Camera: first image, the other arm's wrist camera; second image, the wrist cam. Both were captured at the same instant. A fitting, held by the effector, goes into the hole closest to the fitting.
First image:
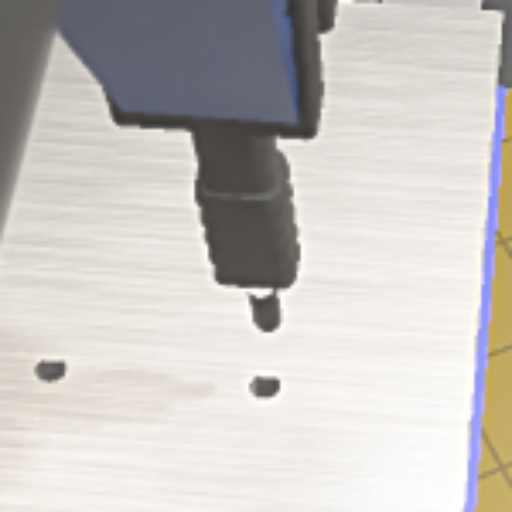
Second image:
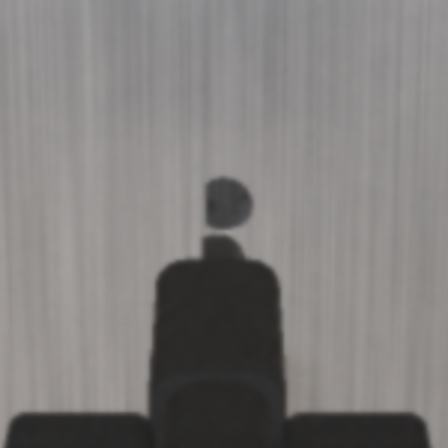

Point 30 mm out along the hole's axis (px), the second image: (224, 386)
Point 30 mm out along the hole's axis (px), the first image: (235, 244)
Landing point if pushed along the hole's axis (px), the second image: (217, 179)
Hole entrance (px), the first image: (264, 385)
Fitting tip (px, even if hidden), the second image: (217, 255)
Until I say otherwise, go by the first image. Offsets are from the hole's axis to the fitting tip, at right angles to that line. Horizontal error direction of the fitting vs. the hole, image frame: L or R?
R
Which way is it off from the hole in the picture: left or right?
Right
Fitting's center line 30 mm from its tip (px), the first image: (236, 151)
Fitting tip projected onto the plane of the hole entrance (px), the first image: (279, 383)
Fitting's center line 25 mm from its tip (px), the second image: (217, 429)
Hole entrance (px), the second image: (223, 204)
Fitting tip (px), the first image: (268, 322)
